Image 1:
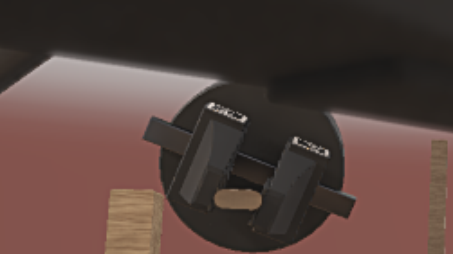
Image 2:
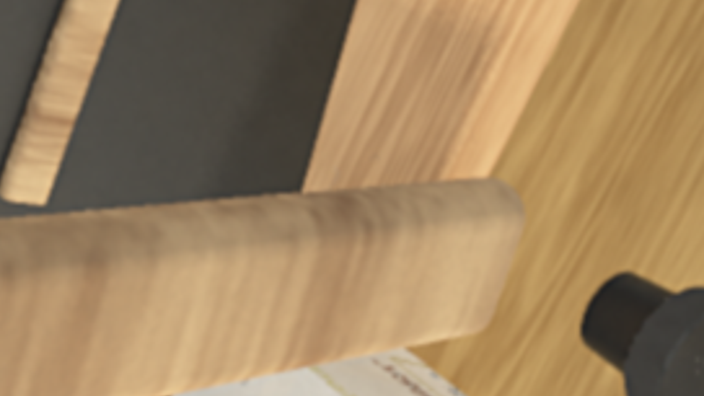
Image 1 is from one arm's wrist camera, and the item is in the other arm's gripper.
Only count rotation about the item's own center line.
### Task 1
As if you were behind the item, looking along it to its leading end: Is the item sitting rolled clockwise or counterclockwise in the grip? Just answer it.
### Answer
clockwise

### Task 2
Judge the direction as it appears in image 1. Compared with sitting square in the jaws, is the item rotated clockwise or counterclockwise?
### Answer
counterclockwise

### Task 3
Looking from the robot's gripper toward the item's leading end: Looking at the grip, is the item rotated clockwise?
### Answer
yes

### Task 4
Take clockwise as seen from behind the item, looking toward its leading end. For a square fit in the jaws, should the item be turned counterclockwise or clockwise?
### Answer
counterclockwise

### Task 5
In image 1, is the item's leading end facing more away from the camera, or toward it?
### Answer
toward
